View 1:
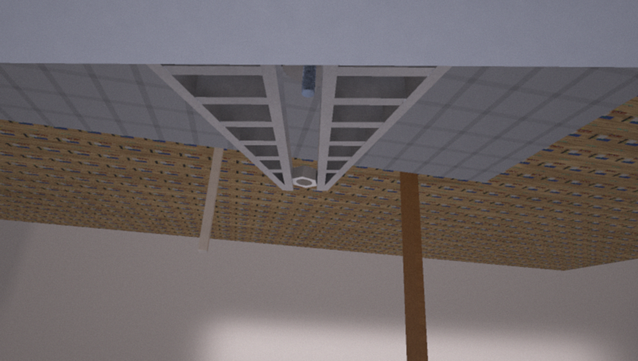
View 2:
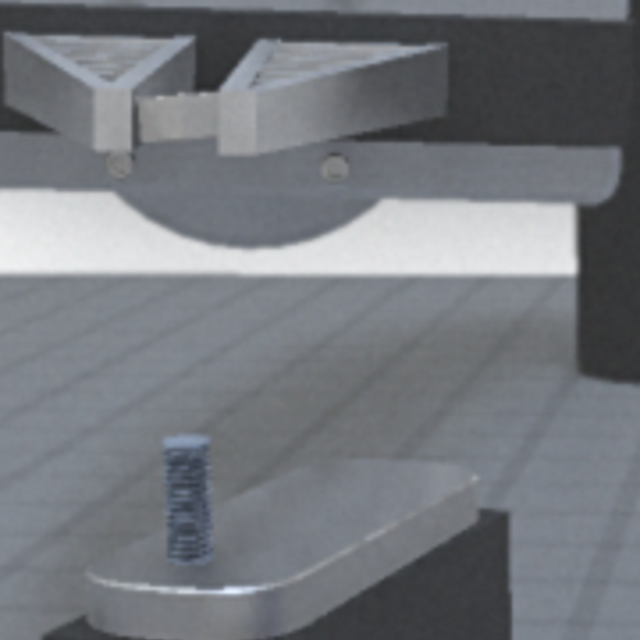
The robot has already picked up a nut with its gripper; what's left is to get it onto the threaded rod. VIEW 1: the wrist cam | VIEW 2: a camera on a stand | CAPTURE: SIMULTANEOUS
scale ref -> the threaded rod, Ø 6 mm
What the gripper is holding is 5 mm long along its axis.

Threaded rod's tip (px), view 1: (308, 93)
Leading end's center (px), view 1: (305, 170)
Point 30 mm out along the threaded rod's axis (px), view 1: (303, 155)
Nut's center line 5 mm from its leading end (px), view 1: (304, 182)
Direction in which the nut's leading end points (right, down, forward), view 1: [0.11, -0.91, 0.39]
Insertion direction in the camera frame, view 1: [0.05, -0.93, 0.37]
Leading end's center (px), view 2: (182, 139)
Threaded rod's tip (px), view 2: (186, 440)
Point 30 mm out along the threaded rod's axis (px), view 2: (176, 191)
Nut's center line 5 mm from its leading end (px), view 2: (178, 96)
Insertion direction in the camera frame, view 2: [0.02, 0.98, 0.18]
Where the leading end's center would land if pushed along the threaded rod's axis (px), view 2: (194, 441)
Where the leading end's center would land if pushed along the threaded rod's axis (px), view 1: (310, 95)

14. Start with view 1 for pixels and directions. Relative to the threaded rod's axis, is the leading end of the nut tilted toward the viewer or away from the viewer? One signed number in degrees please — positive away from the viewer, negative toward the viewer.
2

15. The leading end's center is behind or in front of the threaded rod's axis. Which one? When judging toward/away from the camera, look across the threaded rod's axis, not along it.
Behind
